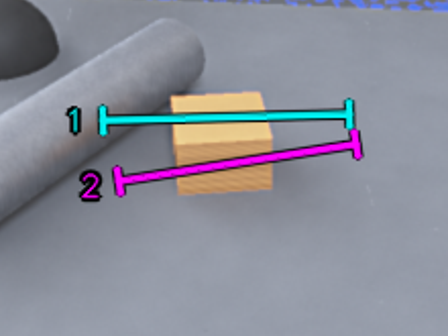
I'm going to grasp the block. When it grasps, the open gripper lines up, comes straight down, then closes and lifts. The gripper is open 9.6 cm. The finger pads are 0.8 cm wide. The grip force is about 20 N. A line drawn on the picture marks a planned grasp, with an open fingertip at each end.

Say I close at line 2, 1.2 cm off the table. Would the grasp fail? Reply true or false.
false
